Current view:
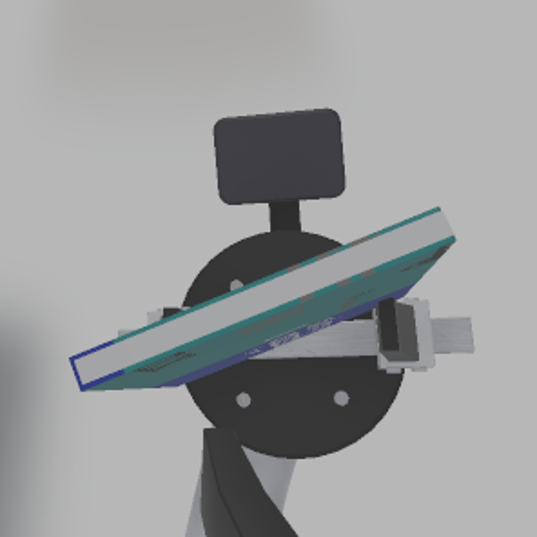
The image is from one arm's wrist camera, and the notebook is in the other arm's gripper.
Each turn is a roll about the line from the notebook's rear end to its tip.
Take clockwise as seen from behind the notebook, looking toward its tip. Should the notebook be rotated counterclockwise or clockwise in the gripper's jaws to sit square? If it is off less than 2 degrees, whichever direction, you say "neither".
Counterclockwise
